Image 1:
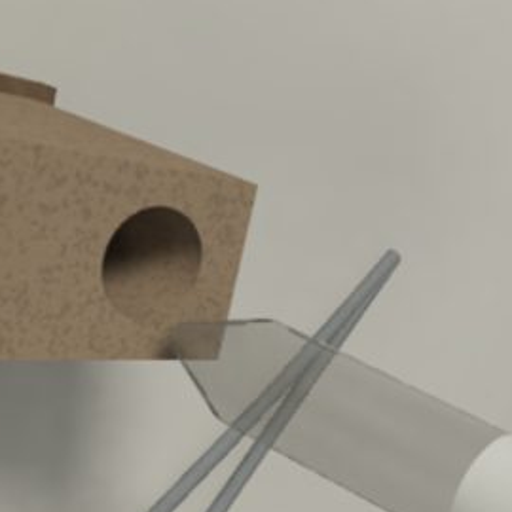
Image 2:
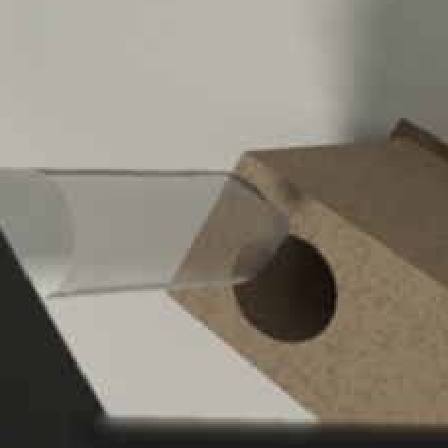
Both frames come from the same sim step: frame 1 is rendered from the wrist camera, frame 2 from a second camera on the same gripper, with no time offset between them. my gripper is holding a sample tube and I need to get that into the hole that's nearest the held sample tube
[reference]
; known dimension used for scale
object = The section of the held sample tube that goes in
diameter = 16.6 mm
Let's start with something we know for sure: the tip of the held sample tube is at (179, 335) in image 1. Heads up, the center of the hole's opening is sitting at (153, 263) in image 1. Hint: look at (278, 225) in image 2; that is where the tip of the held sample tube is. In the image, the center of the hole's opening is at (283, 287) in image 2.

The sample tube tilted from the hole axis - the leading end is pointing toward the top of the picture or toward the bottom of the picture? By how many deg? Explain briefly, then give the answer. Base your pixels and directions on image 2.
Leading end at (278, 225)
50 mm back along its center line: (62, 232)
If it were straight, that would be at (70, 256)
The difference has a component of 25.5 px toward the top of the picture
At about 7.87 px/mm, that's 25.5 / 7.87 = 3.2 mm
Its back end leans asin(3.2 / 50) = 4° that way, so its leading end points toward the bottom of the picture
Answer: down, 4°
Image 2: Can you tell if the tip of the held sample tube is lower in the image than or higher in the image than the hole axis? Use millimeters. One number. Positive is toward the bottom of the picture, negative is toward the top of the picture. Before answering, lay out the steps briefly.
Leading end at (278, 225), hole at (283, 287)
Gap along the axis ≈ 4.0 mm
Pushed straight in, it lands at (291, 223)
Its miss has a component of 61.5 px toward the top of the picture
Scale that way ≈ 6.61 px/mm
Offset = 61.5 / 6.61 = 9.3 mm
Answer: -9.3
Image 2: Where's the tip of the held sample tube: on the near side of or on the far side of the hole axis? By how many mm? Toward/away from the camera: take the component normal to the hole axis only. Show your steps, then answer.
Image 2: leading end at (278, 225), hole at (283, 287)
Image 1: leading end at (179, 335), hole at (153, 263)
Let g be the gap along the axis, d the offset away from image 2's camera, and s the offset downward in image 2
s ≈ -9.3 mm
In image 2 it looks -2.0 mm out along the axis: 0.51 g + 0.86 d + 0.04 s = -2.0
In image 1 it looks 8.1 mm across the axis (down is positive): -0.89 d - 0.46 s = 8.1
Solving: g = 4.0 mm, d = -4.3 mm
Answer: near side, 4.3 mm
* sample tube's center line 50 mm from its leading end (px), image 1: (443, 470)
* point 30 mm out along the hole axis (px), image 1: (300, 330)
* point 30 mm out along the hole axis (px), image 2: (170, 310)
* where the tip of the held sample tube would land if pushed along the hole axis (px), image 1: (161, 326)
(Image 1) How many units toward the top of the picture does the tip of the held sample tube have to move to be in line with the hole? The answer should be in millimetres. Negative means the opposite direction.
+7.9
